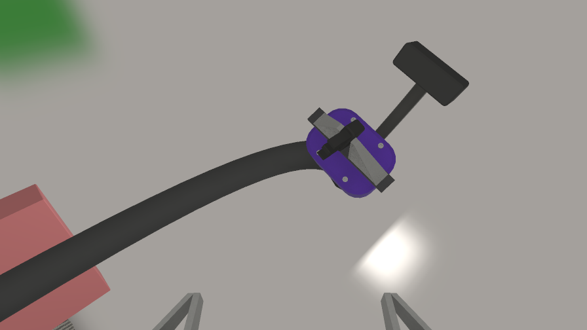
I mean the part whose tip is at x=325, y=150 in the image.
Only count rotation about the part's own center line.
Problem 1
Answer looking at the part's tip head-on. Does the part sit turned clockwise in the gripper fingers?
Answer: yes
